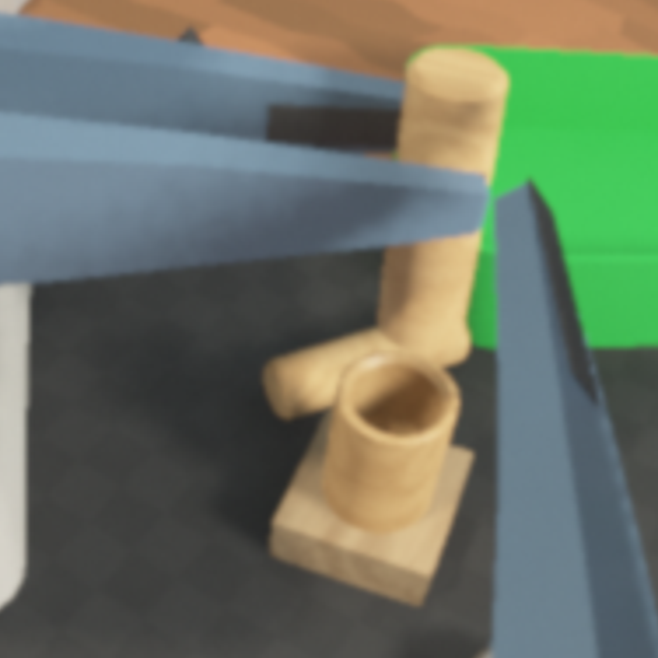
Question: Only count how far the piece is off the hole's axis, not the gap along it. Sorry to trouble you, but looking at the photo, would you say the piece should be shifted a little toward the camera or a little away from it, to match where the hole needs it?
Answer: away
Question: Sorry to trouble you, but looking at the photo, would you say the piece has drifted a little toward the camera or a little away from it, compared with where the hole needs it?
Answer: toward
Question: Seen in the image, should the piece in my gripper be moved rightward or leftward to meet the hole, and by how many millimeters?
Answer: Leftward, 1.7 mm
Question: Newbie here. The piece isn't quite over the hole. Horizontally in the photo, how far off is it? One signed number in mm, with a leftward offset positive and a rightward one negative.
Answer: -1.7 mm
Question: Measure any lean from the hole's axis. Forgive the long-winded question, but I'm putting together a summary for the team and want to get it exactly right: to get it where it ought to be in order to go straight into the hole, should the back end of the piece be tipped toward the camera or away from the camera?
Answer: Toward
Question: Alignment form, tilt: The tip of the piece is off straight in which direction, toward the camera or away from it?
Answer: The tip is off straight by 2° toward the camera.
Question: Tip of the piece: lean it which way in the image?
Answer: Left
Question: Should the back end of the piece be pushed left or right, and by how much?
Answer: Right, 2°
